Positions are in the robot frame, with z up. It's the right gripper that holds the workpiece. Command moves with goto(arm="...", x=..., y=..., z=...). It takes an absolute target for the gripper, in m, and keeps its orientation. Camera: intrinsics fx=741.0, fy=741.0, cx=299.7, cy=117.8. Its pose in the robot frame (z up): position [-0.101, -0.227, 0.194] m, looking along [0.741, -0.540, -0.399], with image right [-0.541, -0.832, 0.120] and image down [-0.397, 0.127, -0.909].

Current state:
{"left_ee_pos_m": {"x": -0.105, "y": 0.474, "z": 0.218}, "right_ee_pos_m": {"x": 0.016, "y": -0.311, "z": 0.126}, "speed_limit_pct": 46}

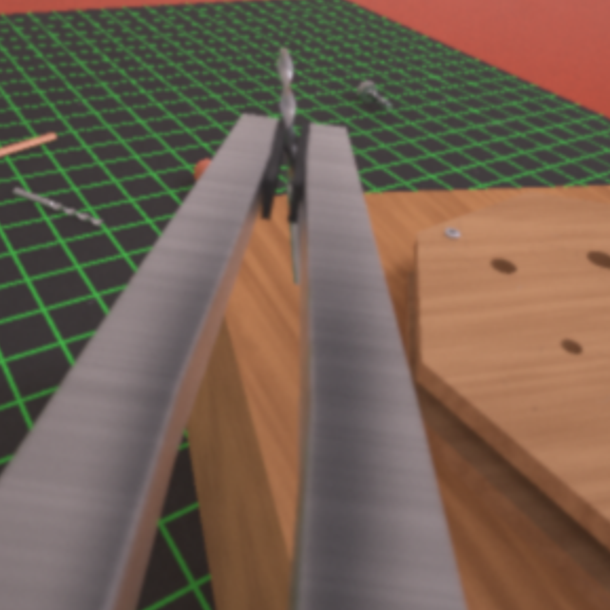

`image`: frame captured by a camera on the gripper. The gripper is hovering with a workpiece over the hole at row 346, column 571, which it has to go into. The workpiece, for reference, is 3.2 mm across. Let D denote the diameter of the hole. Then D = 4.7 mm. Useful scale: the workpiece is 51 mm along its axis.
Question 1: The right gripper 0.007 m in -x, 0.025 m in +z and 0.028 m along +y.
goto(arm="right", x=0.009, y=-0.283, z=0.151)
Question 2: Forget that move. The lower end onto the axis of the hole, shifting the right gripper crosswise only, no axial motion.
goto(arm="right", x=-0.022, y=-0.356, z=0.126)
